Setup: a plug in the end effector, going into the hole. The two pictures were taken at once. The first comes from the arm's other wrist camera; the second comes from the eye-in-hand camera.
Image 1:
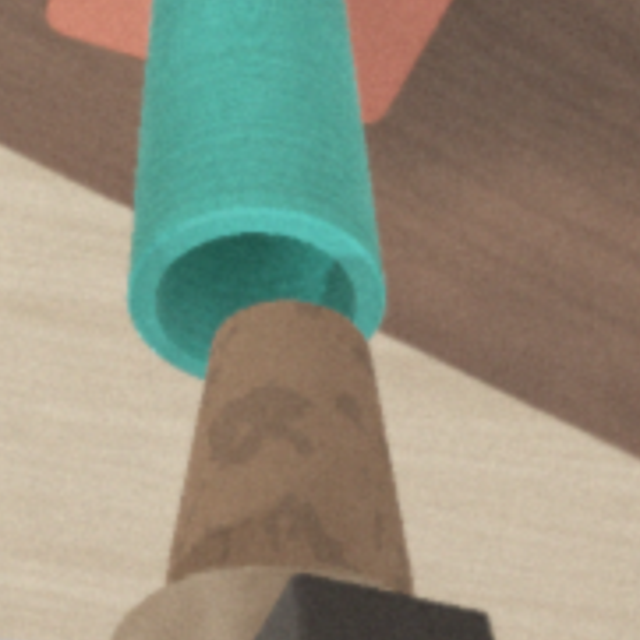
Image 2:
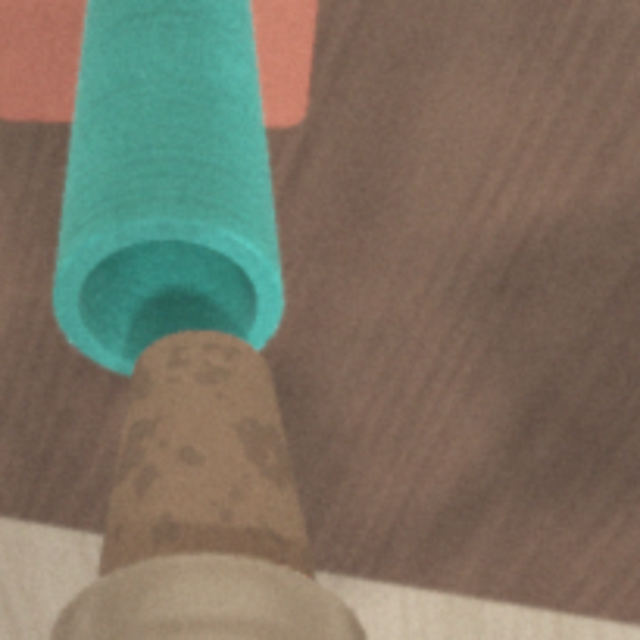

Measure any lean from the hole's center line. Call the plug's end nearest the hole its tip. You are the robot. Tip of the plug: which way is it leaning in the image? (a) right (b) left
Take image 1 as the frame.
a
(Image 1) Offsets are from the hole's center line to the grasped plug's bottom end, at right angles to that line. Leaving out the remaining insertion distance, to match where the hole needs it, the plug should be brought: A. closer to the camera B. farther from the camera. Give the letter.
B
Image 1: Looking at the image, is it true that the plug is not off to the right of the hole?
No
